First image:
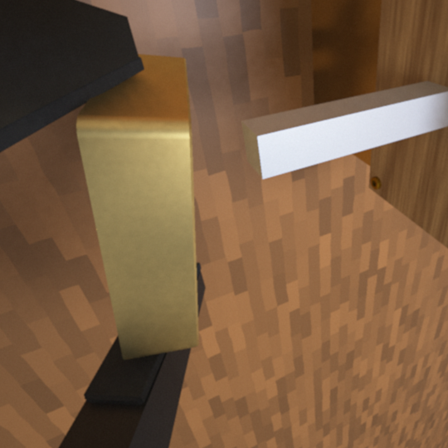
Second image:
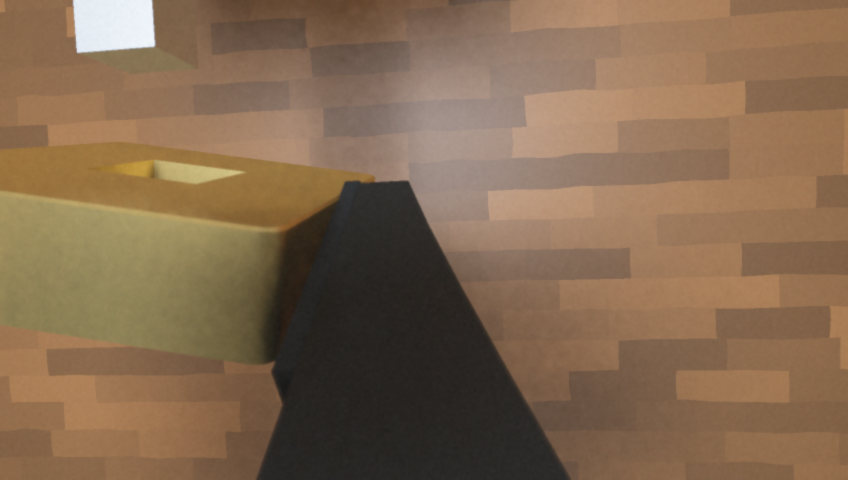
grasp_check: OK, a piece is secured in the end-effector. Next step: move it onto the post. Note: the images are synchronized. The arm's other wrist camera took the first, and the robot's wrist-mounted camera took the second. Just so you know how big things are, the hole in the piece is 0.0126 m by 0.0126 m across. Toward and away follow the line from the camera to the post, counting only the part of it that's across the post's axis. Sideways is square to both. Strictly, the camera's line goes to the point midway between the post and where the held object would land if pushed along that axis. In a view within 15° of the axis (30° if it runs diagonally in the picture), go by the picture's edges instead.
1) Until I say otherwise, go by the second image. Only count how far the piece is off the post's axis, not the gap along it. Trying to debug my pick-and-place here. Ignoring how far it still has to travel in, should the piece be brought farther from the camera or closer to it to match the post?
Farther
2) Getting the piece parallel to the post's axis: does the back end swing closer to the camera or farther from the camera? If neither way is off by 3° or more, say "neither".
closer
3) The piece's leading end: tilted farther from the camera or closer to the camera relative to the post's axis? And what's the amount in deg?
closer, 14°
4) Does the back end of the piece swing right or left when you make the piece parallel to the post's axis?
right
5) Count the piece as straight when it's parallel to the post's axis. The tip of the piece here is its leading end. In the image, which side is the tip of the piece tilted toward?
Right
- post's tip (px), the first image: (251,149)
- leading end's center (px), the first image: (191,189)
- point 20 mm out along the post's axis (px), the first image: (149,175)
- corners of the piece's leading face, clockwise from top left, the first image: (185,56), (191,123), (199,351), (191,217)
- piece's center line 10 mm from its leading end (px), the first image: (134,191)
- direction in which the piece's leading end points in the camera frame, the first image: [0.94, -0.04, 0.33]
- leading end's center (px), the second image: (172,170)
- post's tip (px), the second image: (141,61)
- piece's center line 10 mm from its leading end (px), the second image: (172,251)
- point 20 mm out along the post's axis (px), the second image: (152,225)
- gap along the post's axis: 13.6 mm
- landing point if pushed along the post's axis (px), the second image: (165,54)
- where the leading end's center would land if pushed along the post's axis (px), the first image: (257,171)
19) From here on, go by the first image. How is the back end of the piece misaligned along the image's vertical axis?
Tilted up
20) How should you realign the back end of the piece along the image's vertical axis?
Tilt it down
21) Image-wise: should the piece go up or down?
Up
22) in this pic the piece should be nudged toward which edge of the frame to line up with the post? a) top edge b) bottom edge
a
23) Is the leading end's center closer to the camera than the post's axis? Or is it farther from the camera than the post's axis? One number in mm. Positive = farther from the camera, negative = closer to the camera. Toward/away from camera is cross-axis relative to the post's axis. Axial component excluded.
0.3
